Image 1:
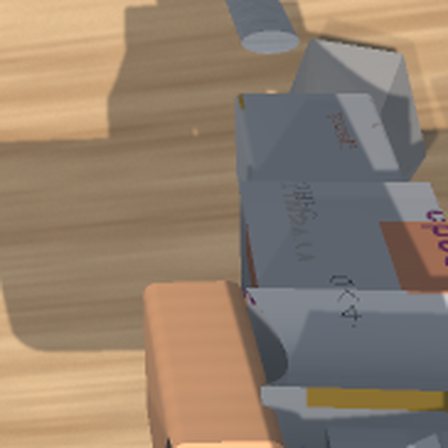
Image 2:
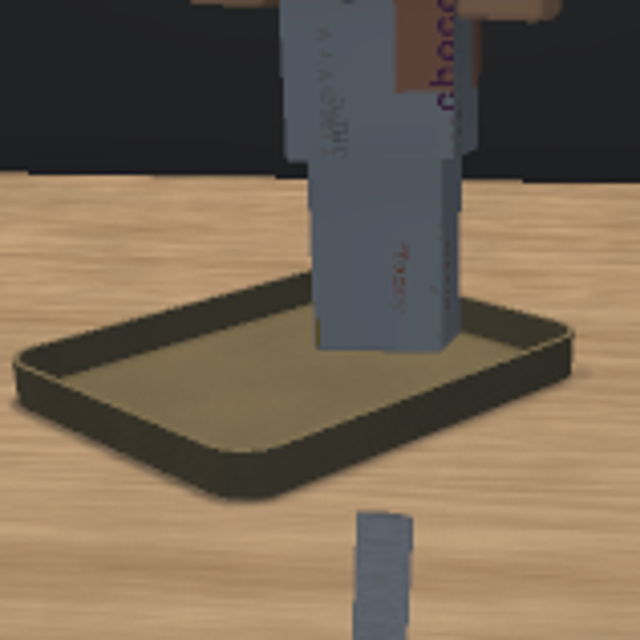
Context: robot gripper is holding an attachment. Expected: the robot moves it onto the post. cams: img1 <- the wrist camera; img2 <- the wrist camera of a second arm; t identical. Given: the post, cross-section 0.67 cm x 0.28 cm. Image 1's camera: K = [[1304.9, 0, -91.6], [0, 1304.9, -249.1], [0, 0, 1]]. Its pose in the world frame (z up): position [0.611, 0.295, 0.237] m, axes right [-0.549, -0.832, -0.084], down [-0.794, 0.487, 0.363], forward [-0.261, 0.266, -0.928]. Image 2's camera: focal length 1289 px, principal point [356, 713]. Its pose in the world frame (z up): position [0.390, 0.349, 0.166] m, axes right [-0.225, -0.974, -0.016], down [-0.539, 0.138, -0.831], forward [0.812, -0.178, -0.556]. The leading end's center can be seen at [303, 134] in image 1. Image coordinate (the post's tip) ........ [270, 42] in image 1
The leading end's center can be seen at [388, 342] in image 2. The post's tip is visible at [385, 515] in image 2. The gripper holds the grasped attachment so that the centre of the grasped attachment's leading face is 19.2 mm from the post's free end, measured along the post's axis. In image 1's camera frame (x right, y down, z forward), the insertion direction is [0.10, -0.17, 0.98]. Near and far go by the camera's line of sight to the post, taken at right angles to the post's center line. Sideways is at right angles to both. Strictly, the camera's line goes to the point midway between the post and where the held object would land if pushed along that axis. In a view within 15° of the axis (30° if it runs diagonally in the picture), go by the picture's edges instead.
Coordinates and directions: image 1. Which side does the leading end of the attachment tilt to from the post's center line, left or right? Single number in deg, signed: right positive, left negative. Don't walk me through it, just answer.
4
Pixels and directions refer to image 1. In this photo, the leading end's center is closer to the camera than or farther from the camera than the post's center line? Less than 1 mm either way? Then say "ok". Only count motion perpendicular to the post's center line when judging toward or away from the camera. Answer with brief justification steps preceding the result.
Image 1: leading end at [303, 134], post at [270, 42]
Image 2: leading end at [388, 342], post at [385, 515]
Let g be the gap along the axis, d the offset away from image 1's camera, and s the offset to the right in image 1
s ≈ -0.7 mm
In image 1 it looks 9.7 mm out along the axis: 0.41 g + 0.91 d = 9.7
In image 2 it looks 18.1 mm out along the axis: 0.97 g - 0.24 d + 0.03 s = 18.1
Solving: g = 19.2 mm, d = 2.0 mm
Answer: farther
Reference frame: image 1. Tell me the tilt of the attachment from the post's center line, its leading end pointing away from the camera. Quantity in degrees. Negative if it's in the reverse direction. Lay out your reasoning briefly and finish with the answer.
Leading end at [303, 134]
30 mm back along its center line: [358, 334]
If it were straight, that would be at [375, 305]
The difference has a component of 23.6 px farther from the camera
At about 11.37 px/mm, that's 23.6 / 11.37 = 2.1 mm
Its back end leans asin(2.1 / 30) = 4° that way, so its leading end points closer to the camera
Answer: -4
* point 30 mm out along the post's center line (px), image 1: [324, 165]
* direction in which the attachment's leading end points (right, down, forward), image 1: [0.14, -0.26, 0.95]
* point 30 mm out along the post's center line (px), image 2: [398, 232]
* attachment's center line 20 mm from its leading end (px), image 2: [384, 135]
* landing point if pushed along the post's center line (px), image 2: [380, 520]
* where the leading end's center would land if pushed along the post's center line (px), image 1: [271, 59]
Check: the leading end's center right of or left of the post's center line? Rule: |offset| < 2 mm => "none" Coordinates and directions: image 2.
none
